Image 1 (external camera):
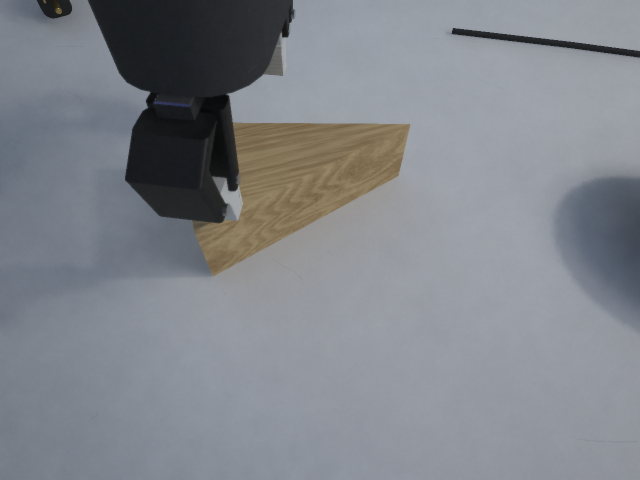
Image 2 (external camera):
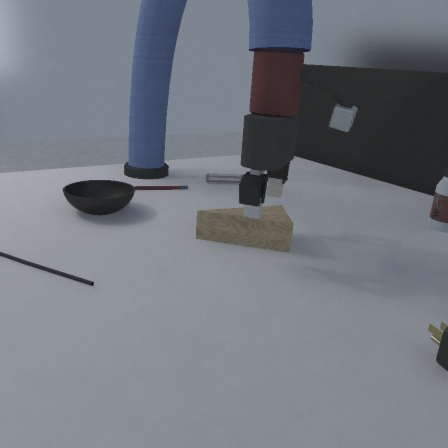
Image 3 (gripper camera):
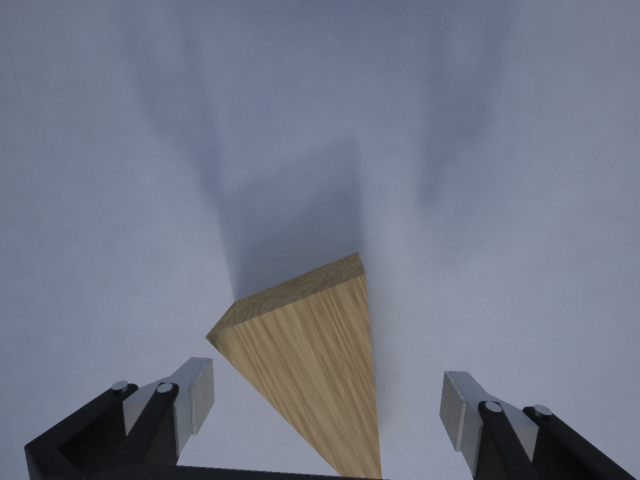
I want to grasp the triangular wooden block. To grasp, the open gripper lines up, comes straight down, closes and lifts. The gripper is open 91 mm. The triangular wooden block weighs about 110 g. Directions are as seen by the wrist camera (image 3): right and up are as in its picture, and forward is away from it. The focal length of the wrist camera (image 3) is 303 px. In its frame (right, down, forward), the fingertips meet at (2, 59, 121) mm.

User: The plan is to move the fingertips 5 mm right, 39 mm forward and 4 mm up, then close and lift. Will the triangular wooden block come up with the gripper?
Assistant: No

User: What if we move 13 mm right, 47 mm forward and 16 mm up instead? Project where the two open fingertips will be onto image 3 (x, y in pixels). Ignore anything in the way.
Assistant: (266, 312) and (430, 320)

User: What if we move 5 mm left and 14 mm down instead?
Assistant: (202, 415) and (429, 429)

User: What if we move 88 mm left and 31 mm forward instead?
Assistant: (63, 351) and (240, 361)
